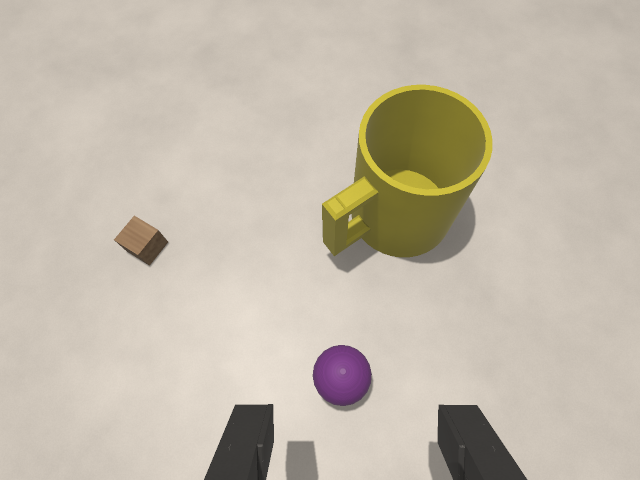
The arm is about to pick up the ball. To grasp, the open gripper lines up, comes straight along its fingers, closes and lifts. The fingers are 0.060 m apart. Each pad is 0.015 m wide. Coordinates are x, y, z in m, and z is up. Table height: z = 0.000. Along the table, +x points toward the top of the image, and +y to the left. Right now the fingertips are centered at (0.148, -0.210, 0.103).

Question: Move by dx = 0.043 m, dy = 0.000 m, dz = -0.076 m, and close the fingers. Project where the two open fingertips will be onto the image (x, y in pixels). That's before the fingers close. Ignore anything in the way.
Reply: (291, 340) and (398, 341)

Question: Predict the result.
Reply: It slips out as the fingers close.

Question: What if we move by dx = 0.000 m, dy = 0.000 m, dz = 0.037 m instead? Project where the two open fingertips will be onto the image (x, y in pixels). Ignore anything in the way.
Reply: (259, 419) and (465, 420)

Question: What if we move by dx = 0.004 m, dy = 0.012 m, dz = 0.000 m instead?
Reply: (241, 412) and (403, 412)

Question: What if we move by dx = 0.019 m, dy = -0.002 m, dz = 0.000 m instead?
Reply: (282, 369) and (439, 369)

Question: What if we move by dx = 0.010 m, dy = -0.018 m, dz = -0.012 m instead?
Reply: (322, 396) and (472, 396)
